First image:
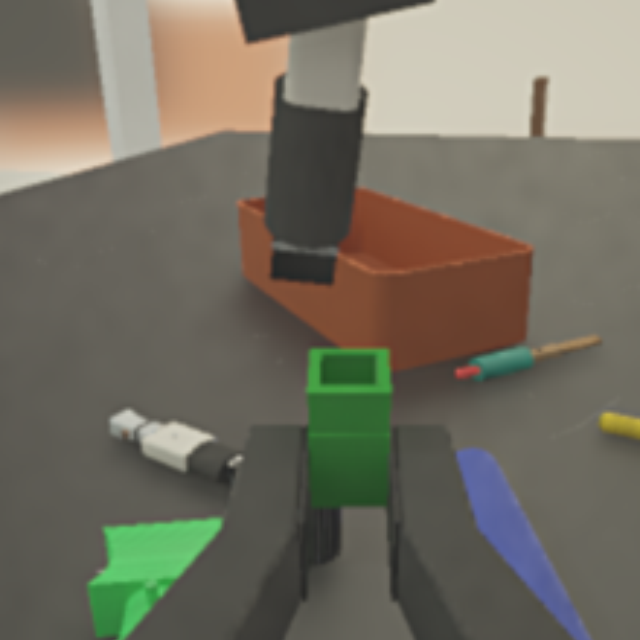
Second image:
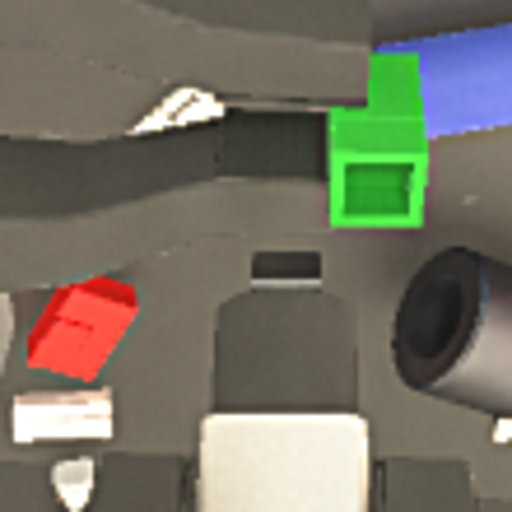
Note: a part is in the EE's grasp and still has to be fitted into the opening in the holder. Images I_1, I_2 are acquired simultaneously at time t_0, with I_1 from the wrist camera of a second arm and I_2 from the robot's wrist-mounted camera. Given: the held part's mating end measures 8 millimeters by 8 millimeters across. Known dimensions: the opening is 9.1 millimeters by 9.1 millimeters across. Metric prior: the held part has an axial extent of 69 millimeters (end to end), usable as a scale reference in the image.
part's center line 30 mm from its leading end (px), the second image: (283, 489)
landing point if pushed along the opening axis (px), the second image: (288, 153)
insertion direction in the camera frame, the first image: [0.00, 0.85, 0.53]
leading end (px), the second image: (286, 272)
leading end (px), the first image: (302, 269)
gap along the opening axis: 23.3 mm
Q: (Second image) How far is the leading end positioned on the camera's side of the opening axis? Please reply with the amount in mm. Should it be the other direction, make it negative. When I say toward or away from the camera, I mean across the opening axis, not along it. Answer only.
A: +6.7
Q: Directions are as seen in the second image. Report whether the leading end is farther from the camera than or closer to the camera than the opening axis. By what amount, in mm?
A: closer, 6.7 mm
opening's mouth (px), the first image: (349, 369)
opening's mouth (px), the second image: (377, 190)
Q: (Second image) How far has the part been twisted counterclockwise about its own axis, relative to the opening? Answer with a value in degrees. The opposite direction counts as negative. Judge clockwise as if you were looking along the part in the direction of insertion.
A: +1
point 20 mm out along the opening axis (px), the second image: (383, 291)
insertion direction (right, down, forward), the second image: [0.01, -0.73, 0.68]
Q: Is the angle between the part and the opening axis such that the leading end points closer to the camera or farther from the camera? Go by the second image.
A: closer
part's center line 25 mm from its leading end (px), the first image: (323, 69)
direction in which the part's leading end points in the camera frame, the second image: [0.02, -0.81, 0.58]
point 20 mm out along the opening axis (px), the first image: (349, 253)
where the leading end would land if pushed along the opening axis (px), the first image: (307, 415)
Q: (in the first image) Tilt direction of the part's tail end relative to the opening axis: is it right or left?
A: right
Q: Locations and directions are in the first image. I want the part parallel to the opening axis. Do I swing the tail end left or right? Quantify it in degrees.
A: left, 7 deg
